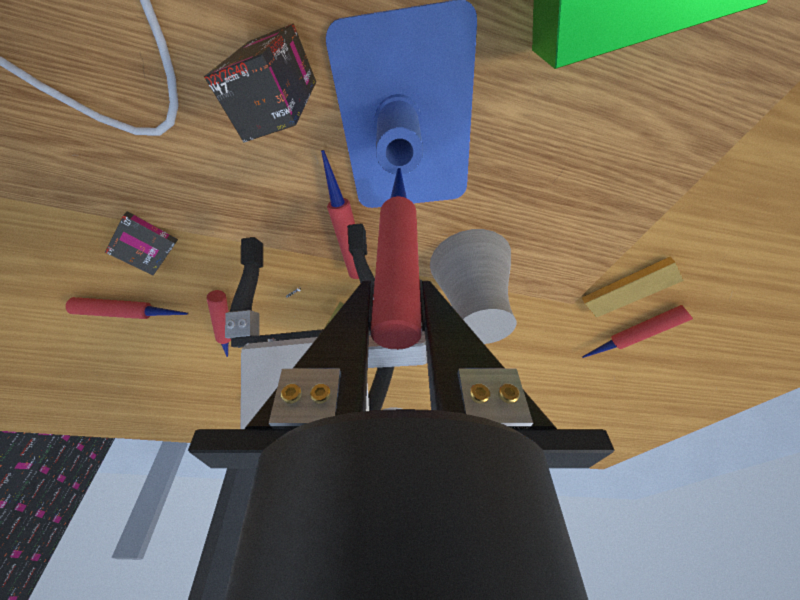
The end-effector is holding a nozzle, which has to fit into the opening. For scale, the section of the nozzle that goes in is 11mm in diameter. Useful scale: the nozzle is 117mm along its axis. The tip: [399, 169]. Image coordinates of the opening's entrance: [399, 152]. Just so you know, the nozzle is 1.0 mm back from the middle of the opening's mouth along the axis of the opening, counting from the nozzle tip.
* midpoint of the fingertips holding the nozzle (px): [396, 284]
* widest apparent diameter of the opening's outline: 28 px
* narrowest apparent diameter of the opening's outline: 27 px
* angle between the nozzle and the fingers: 2°
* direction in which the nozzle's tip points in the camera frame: [0.03, -0.76, 0.65]
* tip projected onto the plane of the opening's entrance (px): [399, 168]

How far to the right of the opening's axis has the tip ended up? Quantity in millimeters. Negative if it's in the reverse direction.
-0.8

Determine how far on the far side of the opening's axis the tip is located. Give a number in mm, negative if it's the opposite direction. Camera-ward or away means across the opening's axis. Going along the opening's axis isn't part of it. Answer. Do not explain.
9.3

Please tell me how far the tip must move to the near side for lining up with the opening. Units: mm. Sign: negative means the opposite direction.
9.3

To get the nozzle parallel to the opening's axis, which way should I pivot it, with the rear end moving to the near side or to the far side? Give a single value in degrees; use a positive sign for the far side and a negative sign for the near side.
-1

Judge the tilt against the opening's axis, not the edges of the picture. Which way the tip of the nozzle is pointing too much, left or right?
It points too much to the right.

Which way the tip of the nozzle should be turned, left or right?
It should be turned to the left.
